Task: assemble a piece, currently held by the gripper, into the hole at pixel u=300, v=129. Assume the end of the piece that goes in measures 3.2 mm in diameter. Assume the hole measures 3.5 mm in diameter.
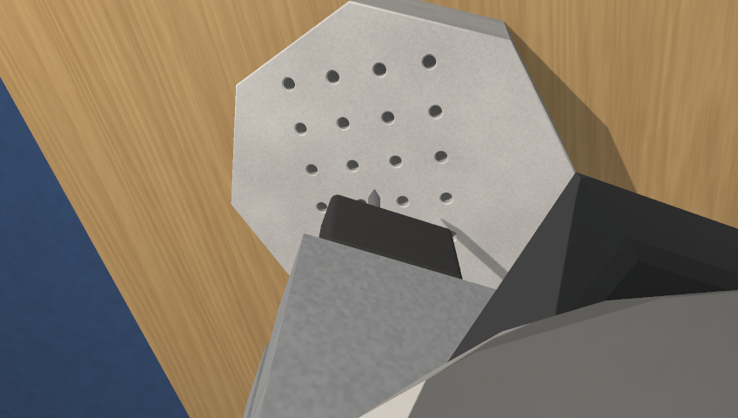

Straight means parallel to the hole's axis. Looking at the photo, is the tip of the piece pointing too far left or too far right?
It's pointing too far left.

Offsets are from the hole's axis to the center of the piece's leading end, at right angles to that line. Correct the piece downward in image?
No

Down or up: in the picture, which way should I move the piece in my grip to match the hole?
up

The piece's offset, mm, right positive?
26.5 mm

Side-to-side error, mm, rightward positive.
26.5 mm
